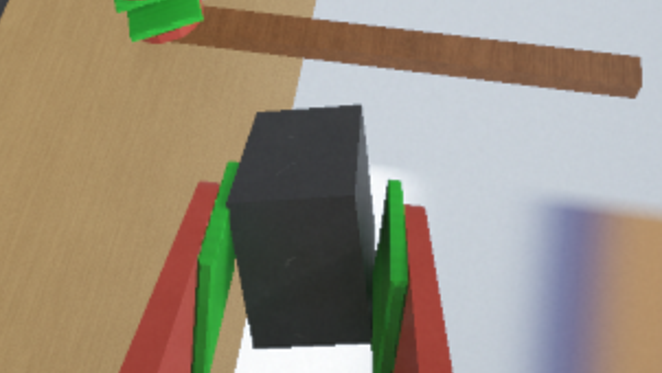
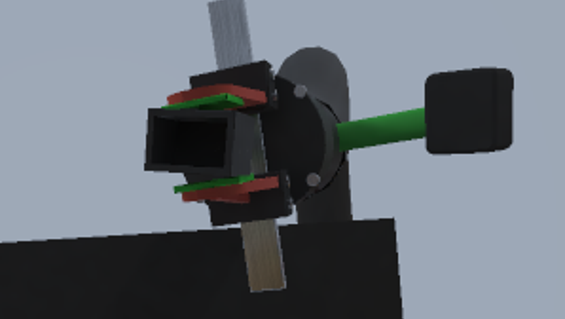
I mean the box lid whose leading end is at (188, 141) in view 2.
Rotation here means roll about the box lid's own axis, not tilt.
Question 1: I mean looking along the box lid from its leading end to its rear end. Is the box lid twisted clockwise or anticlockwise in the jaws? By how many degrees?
clockwise, 12.8 degrees

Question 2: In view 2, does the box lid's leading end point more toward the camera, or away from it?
toward

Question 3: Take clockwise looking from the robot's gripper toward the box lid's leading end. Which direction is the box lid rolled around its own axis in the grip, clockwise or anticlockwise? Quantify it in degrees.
anticlockwise, 12.8 degrees
